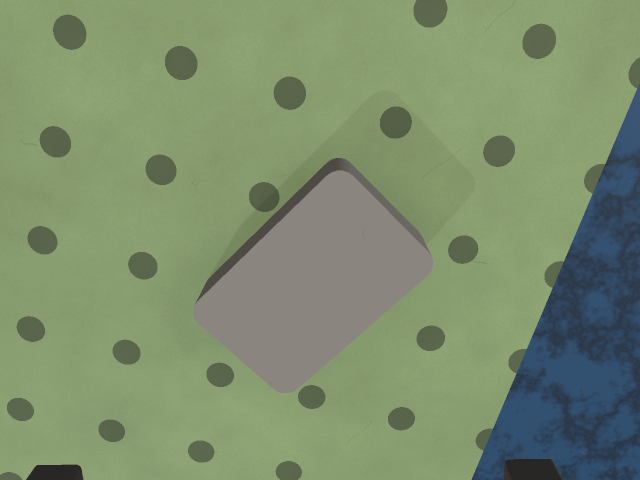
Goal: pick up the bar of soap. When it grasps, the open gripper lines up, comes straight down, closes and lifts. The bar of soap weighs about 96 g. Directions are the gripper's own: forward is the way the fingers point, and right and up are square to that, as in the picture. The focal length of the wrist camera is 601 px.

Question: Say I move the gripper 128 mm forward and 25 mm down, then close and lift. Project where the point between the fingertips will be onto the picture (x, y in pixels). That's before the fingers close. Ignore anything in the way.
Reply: (311, 320)

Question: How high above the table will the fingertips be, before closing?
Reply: 5 mm

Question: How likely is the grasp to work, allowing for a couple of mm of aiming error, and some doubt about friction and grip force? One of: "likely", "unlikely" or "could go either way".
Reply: unlikely

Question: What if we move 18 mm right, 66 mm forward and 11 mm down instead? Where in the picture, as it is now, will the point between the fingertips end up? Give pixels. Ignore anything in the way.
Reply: (360, 364)

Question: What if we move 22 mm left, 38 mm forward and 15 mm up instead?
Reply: (216, 333)

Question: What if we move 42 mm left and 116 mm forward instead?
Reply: (205, 279)

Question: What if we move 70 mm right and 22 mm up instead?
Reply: (628, 382)

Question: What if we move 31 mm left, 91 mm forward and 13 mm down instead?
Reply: (225, 337)

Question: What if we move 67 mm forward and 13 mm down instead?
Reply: (305, 370)
